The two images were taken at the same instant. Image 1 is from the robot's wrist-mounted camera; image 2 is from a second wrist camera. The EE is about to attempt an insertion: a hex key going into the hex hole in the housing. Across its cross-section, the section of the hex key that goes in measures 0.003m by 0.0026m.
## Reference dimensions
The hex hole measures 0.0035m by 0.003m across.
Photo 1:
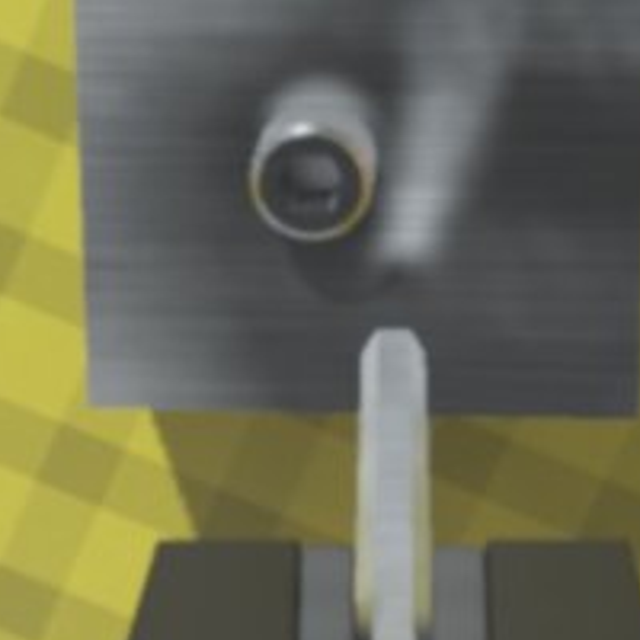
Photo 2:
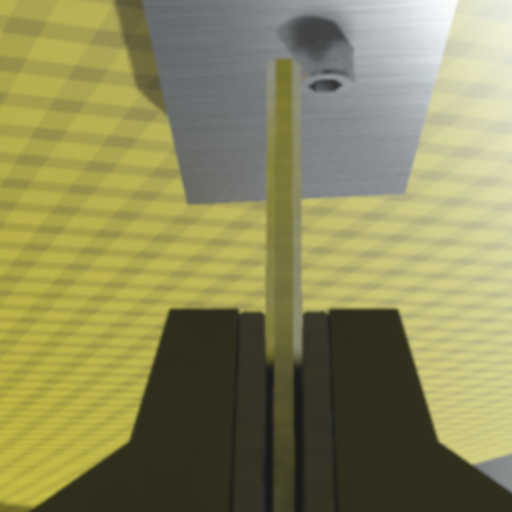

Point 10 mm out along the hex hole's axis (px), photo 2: (332, 183)
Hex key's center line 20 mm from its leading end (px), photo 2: (283, 280)
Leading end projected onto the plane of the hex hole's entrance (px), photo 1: (394, 342)

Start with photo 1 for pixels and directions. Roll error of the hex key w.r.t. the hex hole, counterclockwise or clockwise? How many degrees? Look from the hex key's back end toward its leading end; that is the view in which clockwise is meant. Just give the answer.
0 degrees
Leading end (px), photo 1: (393, 352)
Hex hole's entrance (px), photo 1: (310, 184)
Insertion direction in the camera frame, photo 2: [-0.05, -0.90, 0.44]
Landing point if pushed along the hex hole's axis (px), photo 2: (283, 50)
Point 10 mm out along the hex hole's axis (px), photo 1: (291, 258)
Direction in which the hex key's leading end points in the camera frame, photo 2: [0.00, -0.90, 0.44]

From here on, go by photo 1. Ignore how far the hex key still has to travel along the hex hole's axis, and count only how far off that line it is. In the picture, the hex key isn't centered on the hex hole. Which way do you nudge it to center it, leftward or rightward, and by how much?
Leftward, 5.5 mm

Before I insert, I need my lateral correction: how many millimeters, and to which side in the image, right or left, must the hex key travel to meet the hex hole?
5.5 mm, left

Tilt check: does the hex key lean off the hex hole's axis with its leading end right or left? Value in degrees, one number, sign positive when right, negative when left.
-3
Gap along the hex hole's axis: 1.2 mm

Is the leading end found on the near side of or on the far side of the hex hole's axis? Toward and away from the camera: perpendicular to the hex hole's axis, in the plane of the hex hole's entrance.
Far side

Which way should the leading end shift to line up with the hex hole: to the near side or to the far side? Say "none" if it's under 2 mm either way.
Near side
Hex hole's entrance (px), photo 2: (325, 85)
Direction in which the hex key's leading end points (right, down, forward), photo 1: [0.00, -0.27, 0.96]
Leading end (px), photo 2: (283, 62)
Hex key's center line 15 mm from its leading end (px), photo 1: (393, 491)

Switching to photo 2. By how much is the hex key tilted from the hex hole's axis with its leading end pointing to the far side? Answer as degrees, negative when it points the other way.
0
